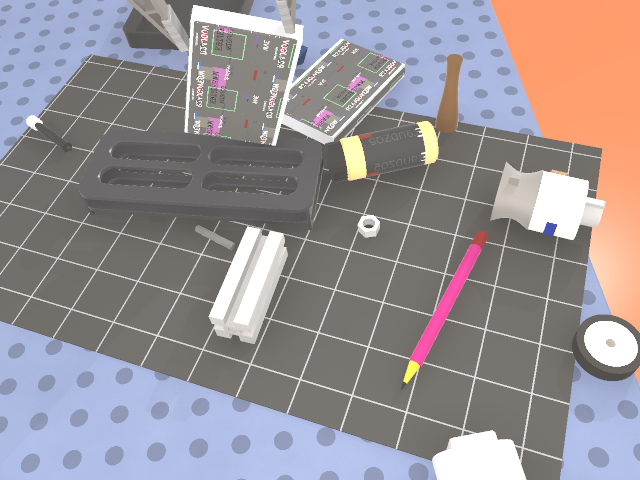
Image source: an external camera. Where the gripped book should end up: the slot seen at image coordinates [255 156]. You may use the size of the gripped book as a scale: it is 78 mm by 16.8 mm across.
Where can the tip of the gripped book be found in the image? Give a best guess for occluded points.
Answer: [230, 132]
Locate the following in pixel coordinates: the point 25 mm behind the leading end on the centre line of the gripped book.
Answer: [233, 112]
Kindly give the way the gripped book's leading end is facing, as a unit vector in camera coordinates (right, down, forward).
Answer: [-0.22, 0.49, 0.84]
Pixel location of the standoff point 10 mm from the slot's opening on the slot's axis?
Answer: [253, 148]
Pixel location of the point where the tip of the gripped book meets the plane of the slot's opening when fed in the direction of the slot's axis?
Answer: [233, 143]
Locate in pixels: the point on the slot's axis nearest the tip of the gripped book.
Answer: [253, 145]
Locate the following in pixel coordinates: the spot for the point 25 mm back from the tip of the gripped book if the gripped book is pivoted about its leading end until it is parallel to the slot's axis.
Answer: [225, 110]
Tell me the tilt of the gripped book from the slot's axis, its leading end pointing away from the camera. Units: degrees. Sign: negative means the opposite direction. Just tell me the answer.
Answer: +9
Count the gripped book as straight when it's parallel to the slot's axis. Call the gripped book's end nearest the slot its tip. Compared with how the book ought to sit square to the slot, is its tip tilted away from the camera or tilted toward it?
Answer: Away from the camera
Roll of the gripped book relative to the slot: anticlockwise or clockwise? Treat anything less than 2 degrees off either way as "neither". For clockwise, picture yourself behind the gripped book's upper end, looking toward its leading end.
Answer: Anticlockwise
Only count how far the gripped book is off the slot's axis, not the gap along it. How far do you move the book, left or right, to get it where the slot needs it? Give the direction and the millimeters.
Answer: 15.6 mm right
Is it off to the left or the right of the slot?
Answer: left
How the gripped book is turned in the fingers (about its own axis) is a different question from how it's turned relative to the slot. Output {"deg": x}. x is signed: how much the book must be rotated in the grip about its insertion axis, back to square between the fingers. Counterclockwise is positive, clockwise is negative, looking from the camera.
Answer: {"deg": 5}
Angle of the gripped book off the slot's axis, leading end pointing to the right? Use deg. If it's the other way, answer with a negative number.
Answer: -15
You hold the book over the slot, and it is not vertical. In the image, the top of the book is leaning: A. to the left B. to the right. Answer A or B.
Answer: B
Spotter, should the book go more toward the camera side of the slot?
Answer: Yes
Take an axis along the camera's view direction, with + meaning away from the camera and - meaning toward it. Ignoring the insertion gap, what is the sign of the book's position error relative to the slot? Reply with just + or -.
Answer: +
